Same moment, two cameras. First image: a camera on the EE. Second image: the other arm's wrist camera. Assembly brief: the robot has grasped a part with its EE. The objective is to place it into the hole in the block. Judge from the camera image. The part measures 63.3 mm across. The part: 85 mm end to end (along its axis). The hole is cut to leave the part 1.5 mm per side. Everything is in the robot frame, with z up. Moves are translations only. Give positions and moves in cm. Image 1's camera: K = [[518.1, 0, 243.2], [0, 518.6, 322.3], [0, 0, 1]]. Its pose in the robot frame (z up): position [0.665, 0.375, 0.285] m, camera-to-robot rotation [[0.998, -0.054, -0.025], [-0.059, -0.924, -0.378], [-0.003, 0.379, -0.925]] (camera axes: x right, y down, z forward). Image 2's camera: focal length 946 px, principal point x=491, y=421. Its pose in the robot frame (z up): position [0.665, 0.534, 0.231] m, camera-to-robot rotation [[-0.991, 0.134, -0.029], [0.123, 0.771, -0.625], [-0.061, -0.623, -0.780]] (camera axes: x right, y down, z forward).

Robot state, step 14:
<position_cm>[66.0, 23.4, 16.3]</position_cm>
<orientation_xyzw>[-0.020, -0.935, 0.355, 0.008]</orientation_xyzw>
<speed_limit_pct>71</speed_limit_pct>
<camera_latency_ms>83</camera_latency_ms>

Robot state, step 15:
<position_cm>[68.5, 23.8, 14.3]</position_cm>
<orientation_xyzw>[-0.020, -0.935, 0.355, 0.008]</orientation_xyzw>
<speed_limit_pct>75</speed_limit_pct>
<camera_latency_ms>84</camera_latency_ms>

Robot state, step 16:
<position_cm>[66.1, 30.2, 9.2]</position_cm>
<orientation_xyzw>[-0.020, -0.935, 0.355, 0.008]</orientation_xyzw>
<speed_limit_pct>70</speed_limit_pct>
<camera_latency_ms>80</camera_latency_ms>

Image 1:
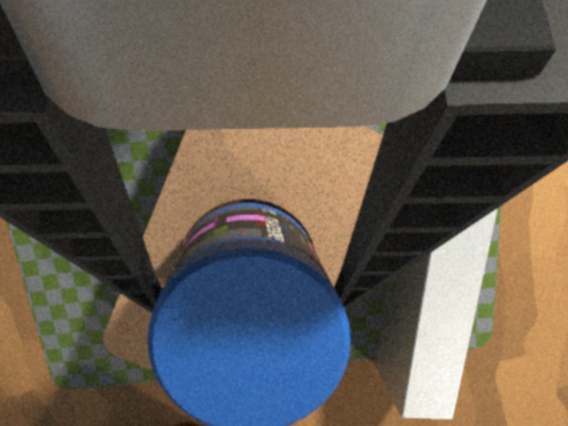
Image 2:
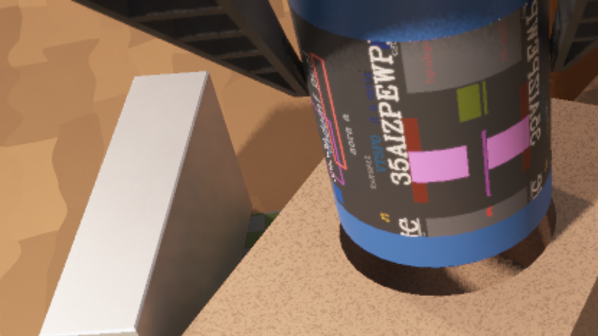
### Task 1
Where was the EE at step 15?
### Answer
[68.5, 23.8, 14.3]
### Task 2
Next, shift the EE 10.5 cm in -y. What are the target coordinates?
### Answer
[66.1, 19.7, 9.2]
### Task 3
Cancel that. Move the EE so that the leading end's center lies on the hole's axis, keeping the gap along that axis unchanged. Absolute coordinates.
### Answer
[66.1, 30.1, 9.2]
